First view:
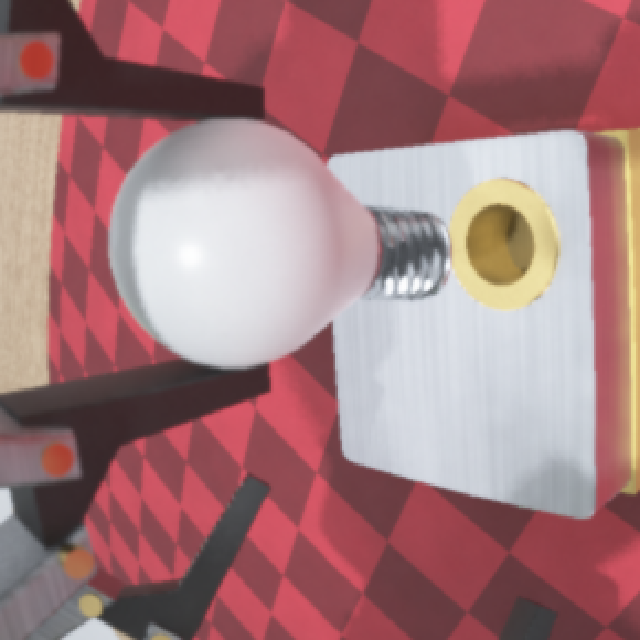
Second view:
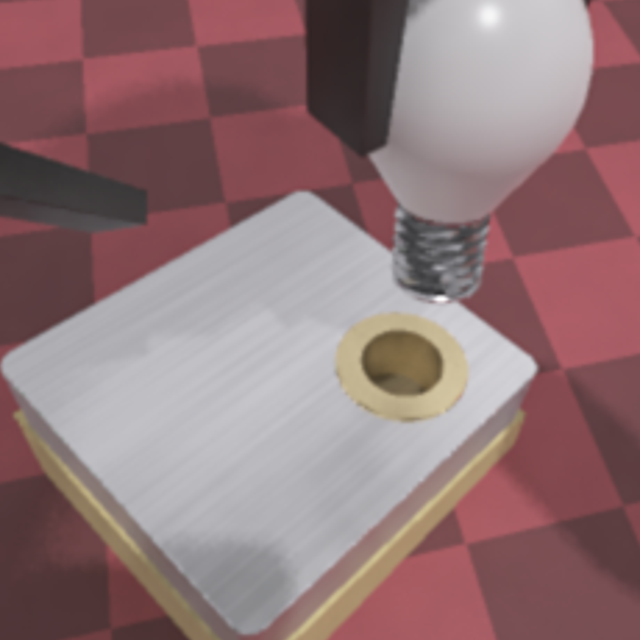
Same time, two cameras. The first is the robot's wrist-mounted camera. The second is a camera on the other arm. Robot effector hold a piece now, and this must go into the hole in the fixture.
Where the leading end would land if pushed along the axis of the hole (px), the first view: (510, 245)
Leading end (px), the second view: (435, 279)
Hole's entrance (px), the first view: (499, 244)

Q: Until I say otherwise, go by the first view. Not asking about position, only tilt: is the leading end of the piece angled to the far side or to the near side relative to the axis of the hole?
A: Near side

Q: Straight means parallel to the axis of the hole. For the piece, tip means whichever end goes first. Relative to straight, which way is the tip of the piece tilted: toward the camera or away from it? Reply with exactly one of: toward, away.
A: toward
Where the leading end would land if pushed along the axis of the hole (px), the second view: (412, 371)
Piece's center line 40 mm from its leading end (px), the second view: (463, 59)
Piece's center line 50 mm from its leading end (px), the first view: (165, 237)

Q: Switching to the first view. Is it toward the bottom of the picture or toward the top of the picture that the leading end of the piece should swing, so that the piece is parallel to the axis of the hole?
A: Up

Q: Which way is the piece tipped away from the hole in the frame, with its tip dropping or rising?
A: dropping

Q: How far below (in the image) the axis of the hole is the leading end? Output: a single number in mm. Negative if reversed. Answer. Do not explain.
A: 0.5
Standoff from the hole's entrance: 29.2 mm

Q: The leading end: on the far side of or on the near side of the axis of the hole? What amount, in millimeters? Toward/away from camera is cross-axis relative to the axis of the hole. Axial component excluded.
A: Near side, 3.1 mm

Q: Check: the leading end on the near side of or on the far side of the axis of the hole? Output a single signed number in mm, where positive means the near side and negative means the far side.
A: 3.1
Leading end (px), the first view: (425, 256)
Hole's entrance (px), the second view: (402, 362)
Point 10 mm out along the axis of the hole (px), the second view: (409, 333)
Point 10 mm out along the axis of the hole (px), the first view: (472, 248)
